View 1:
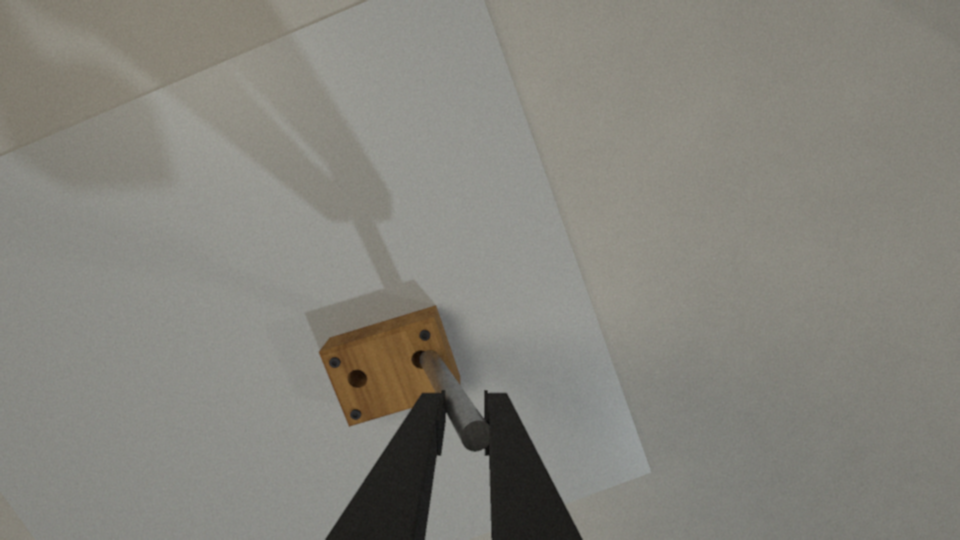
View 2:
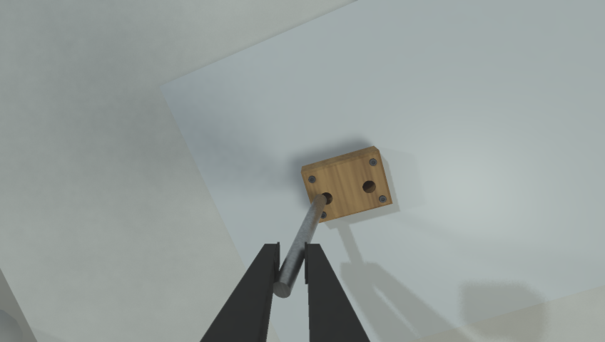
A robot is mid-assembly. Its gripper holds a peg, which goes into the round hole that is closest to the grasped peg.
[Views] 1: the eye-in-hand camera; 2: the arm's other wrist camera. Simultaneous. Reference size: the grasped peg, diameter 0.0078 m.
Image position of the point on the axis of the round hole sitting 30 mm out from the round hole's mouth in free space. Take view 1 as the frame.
[414, 394]

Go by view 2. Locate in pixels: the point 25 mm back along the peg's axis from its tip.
[311, 221]

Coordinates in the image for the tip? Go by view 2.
[320, 199]

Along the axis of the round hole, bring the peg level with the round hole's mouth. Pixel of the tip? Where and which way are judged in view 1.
[429, 358]

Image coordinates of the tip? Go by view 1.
[429, 359]

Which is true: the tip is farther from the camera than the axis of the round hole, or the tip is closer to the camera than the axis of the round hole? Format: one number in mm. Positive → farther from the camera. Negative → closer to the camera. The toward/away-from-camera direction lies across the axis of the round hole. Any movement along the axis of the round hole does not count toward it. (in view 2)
0.1

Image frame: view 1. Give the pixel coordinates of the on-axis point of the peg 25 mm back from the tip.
[440, 377]

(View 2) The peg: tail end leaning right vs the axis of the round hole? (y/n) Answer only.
No

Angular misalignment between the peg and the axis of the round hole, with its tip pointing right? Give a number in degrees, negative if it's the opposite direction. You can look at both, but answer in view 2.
13.2

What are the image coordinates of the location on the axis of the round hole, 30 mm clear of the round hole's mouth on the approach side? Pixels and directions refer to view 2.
[328, 217]

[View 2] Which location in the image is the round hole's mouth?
[326, 198]

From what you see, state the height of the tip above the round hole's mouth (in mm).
1.2

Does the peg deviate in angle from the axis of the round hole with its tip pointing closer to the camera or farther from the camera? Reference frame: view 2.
Closer

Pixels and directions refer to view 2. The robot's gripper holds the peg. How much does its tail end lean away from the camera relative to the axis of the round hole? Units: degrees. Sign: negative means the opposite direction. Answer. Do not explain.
7.4

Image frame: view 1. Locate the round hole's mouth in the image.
[421, 359]

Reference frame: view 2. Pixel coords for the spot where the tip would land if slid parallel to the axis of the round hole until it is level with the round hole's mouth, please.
[320, 199]

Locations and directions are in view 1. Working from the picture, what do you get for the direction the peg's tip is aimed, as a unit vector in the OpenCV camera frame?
[-0.25, -0.06, 0.97]

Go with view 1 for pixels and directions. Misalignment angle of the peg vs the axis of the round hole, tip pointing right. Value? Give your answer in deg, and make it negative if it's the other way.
-10.6

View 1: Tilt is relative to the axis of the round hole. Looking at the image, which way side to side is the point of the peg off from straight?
Left
